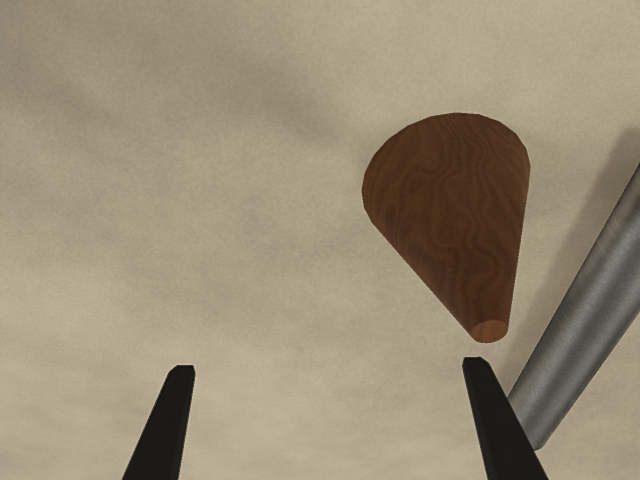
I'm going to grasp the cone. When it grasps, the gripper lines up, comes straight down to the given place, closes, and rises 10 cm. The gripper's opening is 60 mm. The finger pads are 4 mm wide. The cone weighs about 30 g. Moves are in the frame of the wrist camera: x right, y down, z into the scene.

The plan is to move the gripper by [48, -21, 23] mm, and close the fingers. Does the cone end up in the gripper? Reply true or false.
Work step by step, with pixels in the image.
Open fingertips: [393, 268] and [620, 262]
Their height above the table: 37 mm
Way in: clear.
The fingers overlap it by 21 mm from their tips.
Width at the pads: 24 mm
Once gripped, the pads press on it about 20° from head-on.
Weight: about 30 g
Center of mass: [455, 222], 1 mm horizontally from the middle of where it's gripped
The pads can hold that.
Answer: true
